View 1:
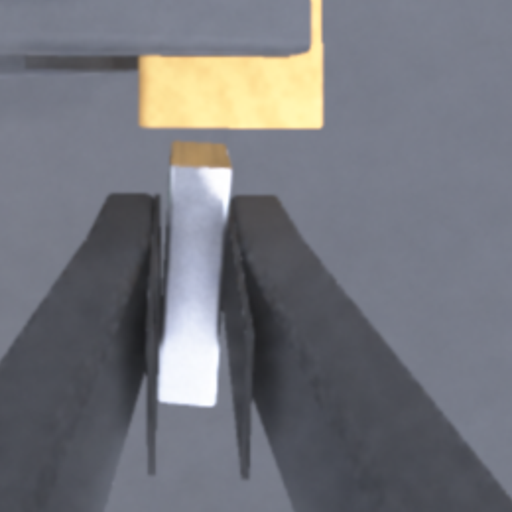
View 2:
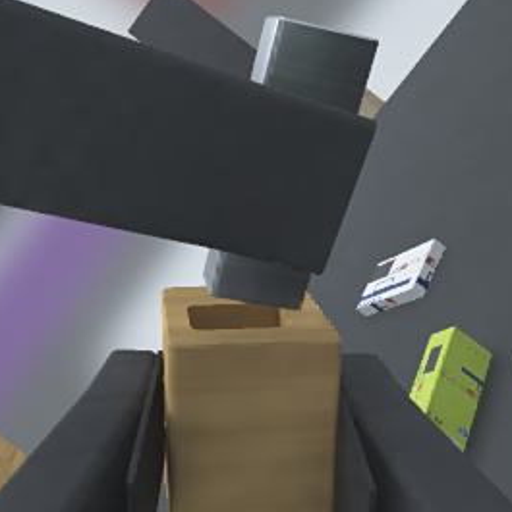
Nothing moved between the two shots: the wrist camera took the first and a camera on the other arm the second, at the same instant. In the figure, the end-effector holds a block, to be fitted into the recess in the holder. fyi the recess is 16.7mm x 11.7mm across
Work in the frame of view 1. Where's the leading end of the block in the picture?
(199, 153)

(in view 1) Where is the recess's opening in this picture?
(210, 126)

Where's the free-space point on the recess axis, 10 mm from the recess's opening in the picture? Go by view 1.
(210, 185)

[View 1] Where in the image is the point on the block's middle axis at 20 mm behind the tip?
(193, 260)

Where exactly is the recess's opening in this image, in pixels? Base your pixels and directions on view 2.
(237, 315)

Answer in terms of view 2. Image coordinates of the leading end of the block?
(250, 292)

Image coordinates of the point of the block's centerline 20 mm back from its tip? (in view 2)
(280, 177)

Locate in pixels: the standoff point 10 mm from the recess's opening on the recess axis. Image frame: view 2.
(237, 259)

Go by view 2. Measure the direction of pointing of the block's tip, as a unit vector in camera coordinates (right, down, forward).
[-0.21, 0.94, 0.27]

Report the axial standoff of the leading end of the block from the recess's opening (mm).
4.7

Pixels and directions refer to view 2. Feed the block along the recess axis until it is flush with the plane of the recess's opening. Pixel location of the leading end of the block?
(249, 319)

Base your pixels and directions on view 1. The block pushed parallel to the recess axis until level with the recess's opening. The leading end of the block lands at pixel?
(199, 126)

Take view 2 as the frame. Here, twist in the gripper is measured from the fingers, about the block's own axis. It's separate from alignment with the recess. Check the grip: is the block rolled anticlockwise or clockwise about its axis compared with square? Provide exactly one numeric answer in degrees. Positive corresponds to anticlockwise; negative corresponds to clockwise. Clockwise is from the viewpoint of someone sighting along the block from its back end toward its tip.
0

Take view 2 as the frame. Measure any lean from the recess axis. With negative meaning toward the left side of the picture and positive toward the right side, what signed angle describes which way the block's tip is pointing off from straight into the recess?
-14°

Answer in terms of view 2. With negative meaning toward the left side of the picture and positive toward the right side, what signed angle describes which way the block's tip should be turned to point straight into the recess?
+14°

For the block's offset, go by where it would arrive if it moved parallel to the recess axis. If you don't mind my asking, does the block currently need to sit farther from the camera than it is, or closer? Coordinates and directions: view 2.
farther

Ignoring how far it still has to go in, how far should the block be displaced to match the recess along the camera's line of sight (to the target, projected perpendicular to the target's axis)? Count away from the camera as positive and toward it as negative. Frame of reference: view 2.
+1.4 mm

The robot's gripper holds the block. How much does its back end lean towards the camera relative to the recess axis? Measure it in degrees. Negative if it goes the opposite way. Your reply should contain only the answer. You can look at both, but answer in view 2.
1

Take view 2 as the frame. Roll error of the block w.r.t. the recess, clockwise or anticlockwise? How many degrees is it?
2° anticlockwise

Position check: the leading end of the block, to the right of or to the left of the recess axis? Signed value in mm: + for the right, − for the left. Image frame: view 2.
2.1

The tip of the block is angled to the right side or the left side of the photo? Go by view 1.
It is angled to the right side.

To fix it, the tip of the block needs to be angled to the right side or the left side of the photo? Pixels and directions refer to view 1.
It needs to be angled to the left side.
